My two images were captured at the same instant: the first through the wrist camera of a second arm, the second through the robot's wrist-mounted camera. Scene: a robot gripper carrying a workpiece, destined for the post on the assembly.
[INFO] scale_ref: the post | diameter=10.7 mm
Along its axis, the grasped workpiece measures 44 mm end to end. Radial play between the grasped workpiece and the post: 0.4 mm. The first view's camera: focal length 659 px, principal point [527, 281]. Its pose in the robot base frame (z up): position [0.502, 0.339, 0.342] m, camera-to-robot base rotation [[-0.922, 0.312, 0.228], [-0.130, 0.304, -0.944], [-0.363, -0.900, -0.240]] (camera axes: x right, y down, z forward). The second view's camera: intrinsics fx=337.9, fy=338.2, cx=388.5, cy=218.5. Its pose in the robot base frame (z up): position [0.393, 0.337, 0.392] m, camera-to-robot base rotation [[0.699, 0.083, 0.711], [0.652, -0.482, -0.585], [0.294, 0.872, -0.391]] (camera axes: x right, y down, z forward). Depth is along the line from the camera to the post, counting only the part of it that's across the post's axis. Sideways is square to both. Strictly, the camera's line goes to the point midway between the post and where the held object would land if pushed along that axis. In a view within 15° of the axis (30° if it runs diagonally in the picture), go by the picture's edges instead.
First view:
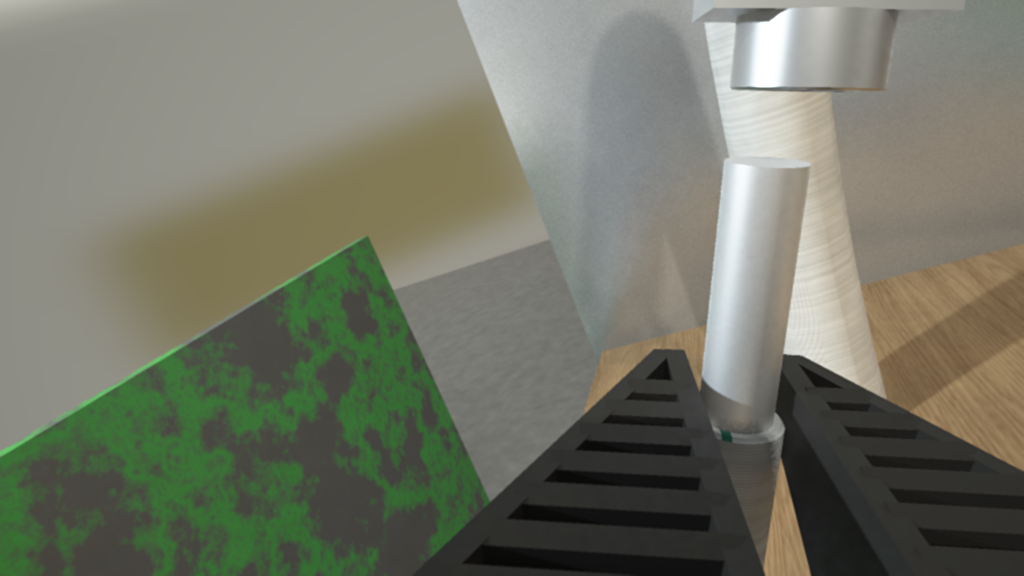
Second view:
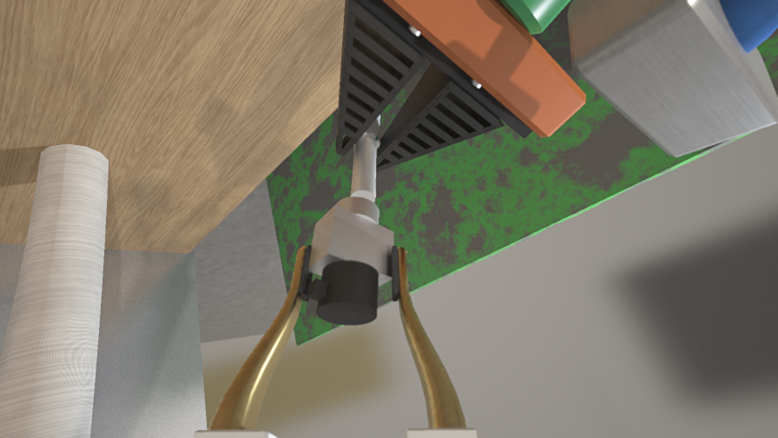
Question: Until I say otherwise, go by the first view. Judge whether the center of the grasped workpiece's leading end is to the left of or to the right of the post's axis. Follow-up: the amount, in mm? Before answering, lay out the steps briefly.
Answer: Leading end at [804, 90], post at [766, 161]
Gap along the axis ≈ 9.1 mm
Pushed straight on, it lands at [794, 163]
Its miss has a component of 27.8 px to the right
Scale that way ≈ 8.17 px/mm
Offset = 27.8 / 8.17 = 3.4 mm
Answer: Right, 3.4 mm
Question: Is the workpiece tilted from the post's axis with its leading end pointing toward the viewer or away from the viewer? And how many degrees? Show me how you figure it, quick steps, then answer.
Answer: If it were straight, the workpiece would be seen about 88° from end-on
It's seen about 91° from end-on
Its tail end leans 91 - 88 = 3° away from the viewer, so its leading end points toward the viewer
Answer: Toward, 3 deg
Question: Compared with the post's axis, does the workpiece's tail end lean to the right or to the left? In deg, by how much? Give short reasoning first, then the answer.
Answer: Leading end at [804, 90]
10 mm back along its center line: [815, 4]
If it were straight, that would be at [816, 4]
The difference has a component of 1.0 px to the left
At about 8.96 px/mm, that's 1.0 / 8.96 = 0.1 mm
Its tail end leans asin(0.1 / 10) = 1° that way, so its leading end points to the right
Answer: Left, 1 deg
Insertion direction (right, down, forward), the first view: [-0.01, 0.95, 0.31]
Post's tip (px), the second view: [362, 198]
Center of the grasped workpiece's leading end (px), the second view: [356, 210]
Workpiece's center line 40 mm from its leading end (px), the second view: [347, 303]
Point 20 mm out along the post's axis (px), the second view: [360, 236]
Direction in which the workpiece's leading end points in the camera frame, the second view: [0.02, -0.79, 0.61]
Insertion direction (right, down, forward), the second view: [-0.01, -0.77, 0.63]
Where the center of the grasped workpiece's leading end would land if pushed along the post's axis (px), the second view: [358, 194]
